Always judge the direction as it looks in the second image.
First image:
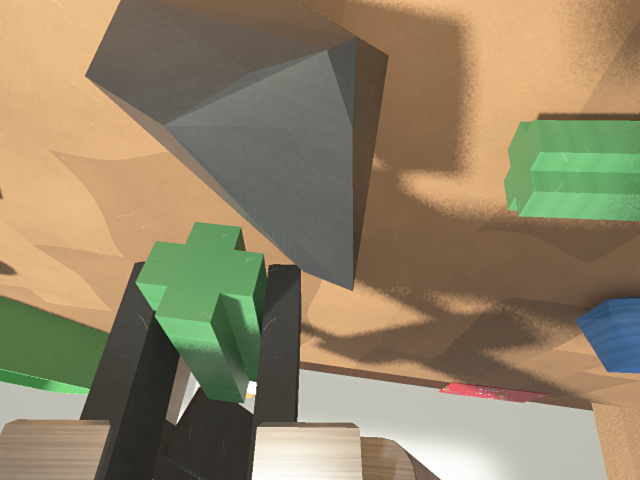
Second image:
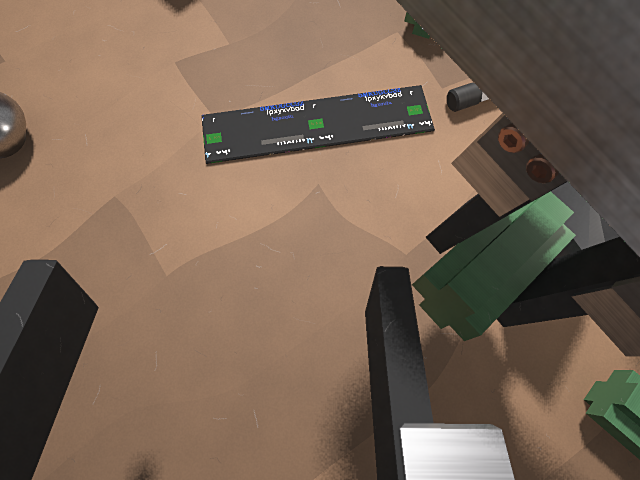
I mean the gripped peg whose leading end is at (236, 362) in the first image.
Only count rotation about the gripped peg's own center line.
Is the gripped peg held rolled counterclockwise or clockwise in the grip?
Counterclockwise
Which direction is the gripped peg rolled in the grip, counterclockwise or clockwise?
Counterclockwise
